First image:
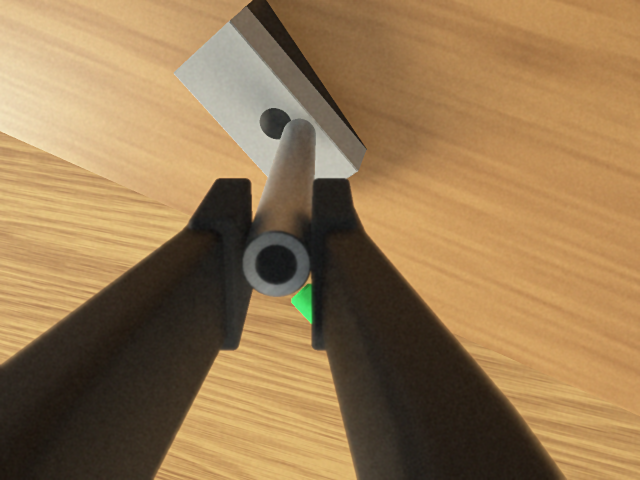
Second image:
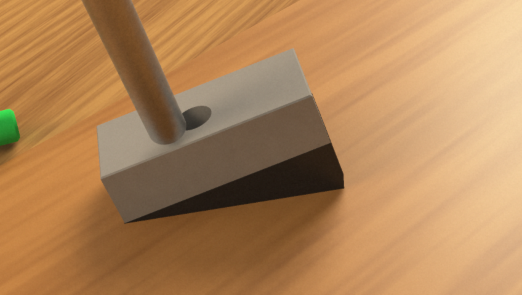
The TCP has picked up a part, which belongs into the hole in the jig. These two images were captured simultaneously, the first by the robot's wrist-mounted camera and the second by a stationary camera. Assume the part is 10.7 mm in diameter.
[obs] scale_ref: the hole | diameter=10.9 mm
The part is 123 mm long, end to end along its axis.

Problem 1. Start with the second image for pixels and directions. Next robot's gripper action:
Swing the part's back end 20° away from the camera, pivoting on its tip. Move the part 7.7 mm right and 4.2 mm away from the camera. Then slide it straight in.
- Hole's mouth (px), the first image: (275, 123)
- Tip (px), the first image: (299, 135)
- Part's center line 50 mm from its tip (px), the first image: (293, 166)
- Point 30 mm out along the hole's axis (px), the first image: (248, 164)
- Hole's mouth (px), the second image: (193, 118)
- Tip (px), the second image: (167, 128)
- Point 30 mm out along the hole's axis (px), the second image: (151, 30)
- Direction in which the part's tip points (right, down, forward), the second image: [0.20, 0.55, 0.81]
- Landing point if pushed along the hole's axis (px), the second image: (171, 137)
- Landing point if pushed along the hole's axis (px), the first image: (301, 131)
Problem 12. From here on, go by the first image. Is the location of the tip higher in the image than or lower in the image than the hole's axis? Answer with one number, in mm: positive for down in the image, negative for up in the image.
1.8
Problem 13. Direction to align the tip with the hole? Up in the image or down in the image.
Up
